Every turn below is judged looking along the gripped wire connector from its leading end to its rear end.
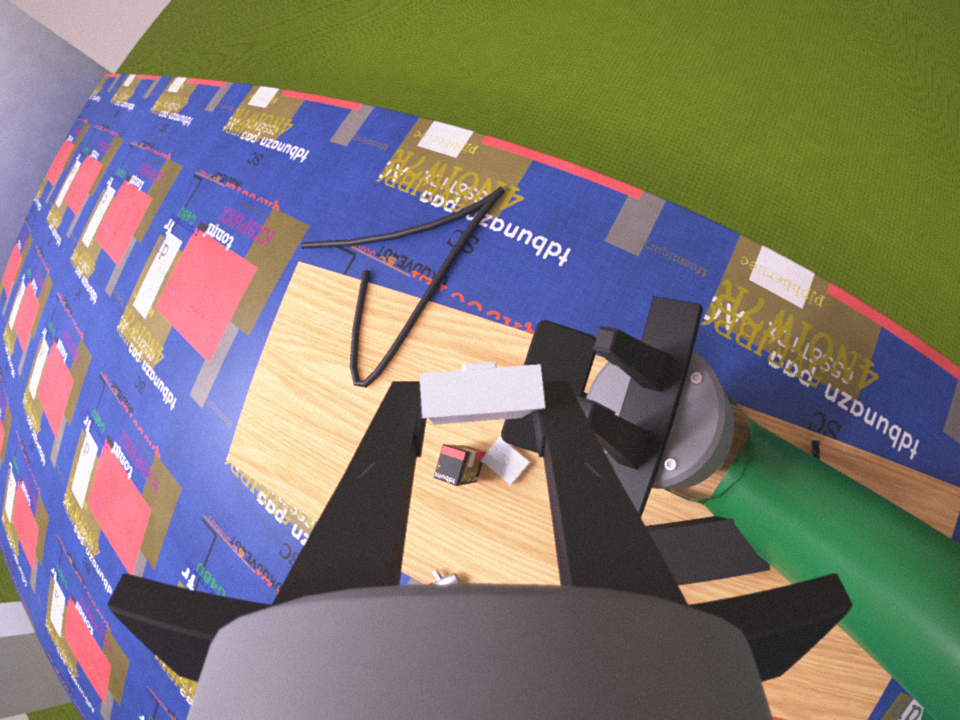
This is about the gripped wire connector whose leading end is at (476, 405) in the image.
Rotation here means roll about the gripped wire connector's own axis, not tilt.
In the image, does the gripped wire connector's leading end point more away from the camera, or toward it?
Away

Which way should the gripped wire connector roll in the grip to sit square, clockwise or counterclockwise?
Counterclockwise
